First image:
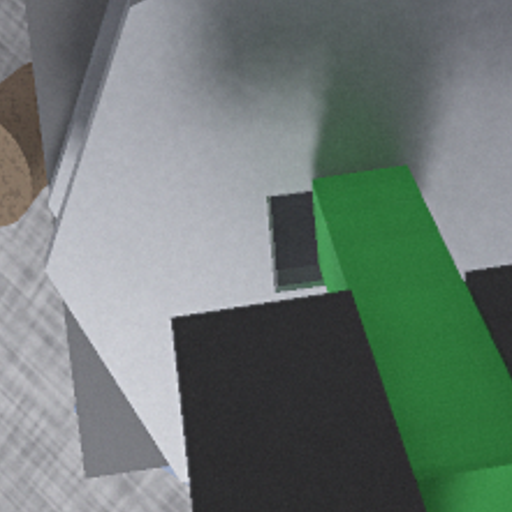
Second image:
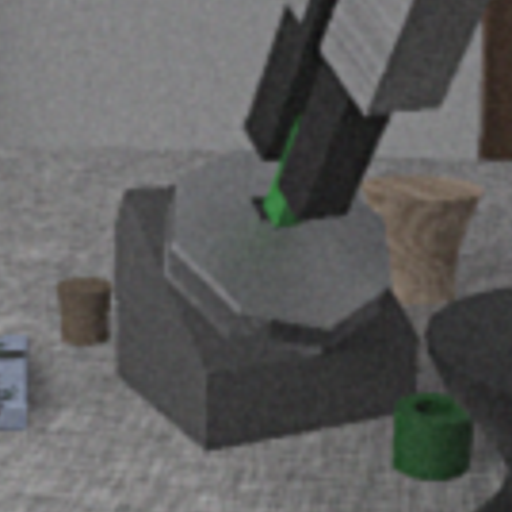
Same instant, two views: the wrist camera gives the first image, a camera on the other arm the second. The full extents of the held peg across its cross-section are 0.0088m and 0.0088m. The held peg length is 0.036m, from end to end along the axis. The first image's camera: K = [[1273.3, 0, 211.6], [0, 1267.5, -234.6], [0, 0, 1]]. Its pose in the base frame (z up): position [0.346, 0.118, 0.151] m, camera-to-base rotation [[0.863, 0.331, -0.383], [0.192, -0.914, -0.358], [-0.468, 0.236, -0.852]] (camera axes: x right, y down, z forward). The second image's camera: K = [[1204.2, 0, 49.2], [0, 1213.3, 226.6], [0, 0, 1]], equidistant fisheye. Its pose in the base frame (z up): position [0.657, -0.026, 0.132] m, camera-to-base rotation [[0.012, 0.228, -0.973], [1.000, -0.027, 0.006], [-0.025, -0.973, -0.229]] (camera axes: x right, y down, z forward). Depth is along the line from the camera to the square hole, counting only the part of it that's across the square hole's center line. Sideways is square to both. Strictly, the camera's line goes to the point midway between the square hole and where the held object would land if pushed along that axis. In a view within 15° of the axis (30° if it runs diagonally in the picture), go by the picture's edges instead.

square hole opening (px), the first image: (324, 237)
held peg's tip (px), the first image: (362, 213)
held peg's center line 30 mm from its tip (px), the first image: (457, 457)
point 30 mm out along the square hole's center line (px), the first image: (407, 488)
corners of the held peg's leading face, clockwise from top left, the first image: (310, 176), (406, 162), (412, 248), (318, 263)
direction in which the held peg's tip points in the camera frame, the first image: [-0.10, -0.21, 0.97]
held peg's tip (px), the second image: (282, 216)
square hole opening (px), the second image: (270, 208)
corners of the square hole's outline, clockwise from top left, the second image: (250, 198), (278, 195), (291, 218), (263, 221)
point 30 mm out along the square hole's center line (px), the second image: (301, 129)
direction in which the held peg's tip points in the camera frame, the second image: [-0.16, 0.69, 0.71]
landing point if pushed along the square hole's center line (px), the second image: (282, 216)
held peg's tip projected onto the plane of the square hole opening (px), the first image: (361, 212)
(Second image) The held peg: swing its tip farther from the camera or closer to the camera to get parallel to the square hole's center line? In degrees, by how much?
0°
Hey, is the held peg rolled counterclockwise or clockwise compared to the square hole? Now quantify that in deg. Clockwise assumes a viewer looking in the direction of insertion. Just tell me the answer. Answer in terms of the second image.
counterclockwise, 1°
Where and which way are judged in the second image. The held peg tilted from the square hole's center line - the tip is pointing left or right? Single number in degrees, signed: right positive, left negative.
0
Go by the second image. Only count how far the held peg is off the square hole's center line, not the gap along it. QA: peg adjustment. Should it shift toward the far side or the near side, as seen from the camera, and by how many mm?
Far side, 1.5 mm
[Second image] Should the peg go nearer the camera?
No
